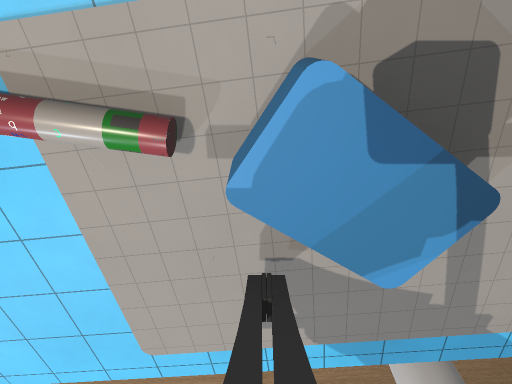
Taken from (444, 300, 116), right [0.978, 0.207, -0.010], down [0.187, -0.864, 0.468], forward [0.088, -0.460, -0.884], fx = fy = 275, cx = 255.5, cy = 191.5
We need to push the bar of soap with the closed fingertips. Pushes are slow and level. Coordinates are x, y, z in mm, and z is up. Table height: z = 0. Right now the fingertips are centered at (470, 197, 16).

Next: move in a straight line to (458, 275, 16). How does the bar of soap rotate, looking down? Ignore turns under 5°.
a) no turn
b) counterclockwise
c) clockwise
c
